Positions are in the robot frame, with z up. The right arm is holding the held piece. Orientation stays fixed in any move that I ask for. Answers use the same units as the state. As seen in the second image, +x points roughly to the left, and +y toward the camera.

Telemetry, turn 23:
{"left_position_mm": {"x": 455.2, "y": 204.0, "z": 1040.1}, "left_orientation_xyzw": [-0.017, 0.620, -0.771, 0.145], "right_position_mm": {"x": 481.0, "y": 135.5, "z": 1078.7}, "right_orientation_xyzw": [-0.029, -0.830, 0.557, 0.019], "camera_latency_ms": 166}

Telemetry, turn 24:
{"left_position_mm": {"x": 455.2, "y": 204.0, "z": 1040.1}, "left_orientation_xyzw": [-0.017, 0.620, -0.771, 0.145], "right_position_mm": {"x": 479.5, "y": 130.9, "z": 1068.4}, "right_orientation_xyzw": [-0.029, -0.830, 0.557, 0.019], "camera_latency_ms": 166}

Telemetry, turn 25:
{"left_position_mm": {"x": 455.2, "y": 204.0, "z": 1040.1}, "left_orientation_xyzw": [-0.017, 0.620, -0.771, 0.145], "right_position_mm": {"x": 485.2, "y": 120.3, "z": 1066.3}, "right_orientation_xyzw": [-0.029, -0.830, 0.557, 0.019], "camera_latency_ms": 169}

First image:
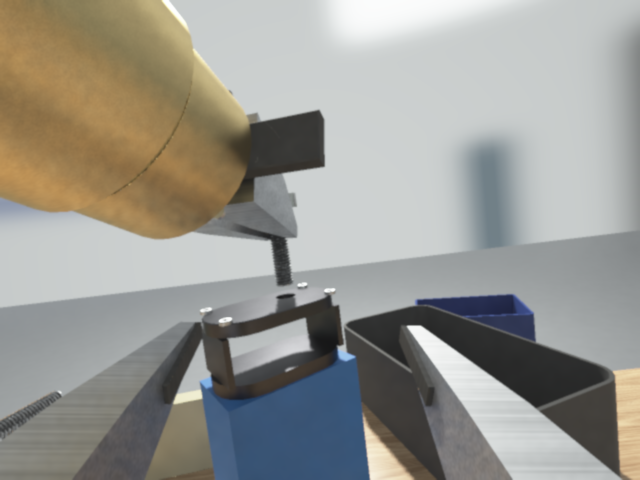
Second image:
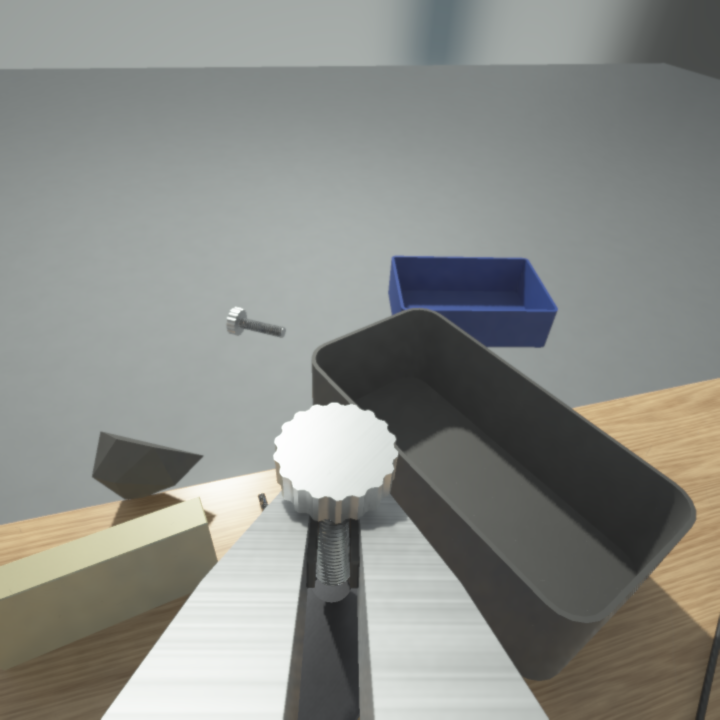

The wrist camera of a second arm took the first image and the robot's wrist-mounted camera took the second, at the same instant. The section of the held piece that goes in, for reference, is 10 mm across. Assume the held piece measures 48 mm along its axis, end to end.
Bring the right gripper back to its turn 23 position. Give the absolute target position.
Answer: {"x": 481.0, "y": 135.5, "z": 1078.7}

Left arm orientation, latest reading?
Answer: [-0.017, 0.620, -0.771, 0.145]
